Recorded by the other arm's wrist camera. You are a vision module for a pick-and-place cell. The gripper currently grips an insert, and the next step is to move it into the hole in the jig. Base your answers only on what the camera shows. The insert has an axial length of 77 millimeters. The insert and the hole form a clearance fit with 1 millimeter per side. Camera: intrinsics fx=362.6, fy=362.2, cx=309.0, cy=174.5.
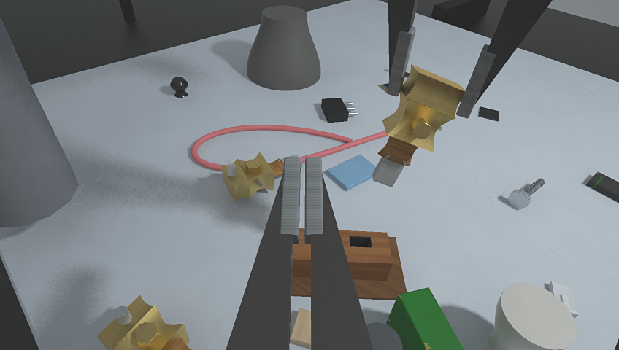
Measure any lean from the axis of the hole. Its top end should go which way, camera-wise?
Toward the camera.

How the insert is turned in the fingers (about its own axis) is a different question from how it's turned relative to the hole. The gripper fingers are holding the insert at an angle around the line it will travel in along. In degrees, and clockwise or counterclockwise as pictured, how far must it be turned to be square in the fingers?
23 degrees, clockwise

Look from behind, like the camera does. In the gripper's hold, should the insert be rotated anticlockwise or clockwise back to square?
It should be rotated clockwise by 23 degrees.

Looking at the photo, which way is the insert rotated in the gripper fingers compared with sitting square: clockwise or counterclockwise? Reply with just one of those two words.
counterclockwise

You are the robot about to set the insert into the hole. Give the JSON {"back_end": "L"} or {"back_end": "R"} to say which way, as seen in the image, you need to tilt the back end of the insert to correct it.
{"back_end": "L"}

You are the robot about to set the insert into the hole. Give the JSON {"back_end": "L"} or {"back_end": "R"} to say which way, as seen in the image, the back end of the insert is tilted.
{"back_end": "R"}

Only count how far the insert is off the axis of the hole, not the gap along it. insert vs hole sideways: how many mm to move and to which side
4.2 mm, left

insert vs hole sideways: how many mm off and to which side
4.2 mm, right

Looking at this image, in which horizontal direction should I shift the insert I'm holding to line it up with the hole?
To the left.

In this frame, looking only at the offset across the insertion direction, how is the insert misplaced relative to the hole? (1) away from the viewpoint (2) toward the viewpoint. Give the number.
1

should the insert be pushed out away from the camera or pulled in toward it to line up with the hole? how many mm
pulled in toward the camera, 6.4 mm

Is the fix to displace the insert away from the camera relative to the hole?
No
